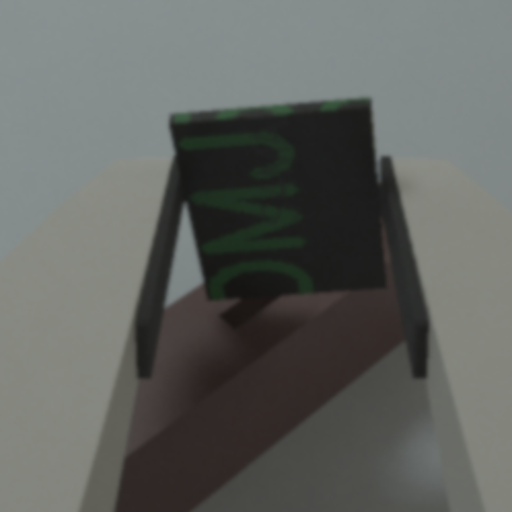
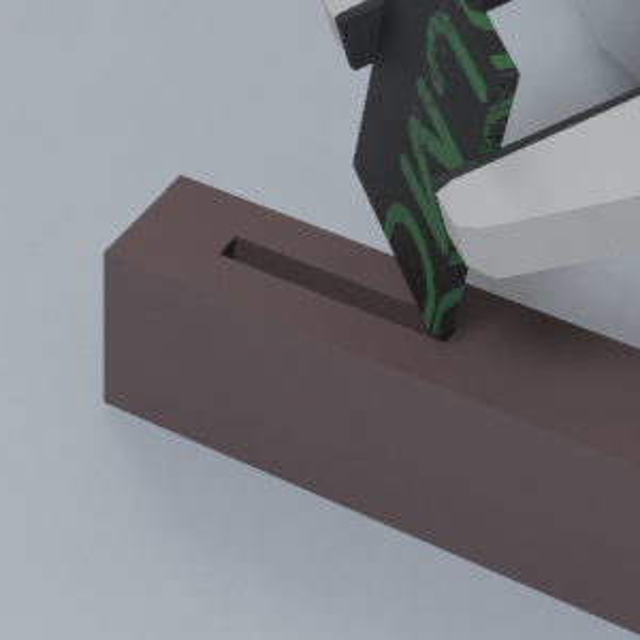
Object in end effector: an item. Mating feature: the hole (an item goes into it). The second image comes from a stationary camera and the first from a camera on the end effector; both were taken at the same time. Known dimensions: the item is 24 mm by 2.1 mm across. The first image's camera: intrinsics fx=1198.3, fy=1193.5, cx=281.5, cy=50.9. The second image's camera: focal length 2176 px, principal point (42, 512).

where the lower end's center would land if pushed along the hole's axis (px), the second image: (396, 276)
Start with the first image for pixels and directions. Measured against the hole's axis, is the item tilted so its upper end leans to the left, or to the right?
left
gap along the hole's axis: 3.7 mm
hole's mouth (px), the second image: (337, 288)
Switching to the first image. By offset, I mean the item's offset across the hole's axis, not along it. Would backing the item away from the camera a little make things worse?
No
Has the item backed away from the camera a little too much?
No
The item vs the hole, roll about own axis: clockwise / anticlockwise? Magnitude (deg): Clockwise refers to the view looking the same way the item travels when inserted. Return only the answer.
clockwise, 43°
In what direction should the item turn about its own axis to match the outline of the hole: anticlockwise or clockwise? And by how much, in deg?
anticlockwise, 43°
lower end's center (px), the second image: (400, 247)
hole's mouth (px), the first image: (294, 274)
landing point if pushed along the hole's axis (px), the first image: (296, 308)
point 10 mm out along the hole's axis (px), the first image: (294, 223)
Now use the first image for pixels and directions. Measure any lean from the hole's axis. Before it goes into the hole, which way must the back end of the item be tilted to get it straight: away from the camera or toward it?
The back end must be tilted 2° away from the camera.
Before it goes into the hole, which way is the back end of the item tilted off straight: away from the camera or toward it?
The back end is tilted 2° toward the camera.
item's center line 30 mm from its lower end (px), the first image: (271, 122)
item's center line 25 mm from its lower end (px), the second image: (445, 48)
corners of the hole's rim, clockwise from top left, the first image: (217, 315), (348, 224), (365, 236), (234, 329)
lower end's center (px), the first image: (297, 289)
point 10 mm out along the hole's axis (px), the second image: (345, 208)
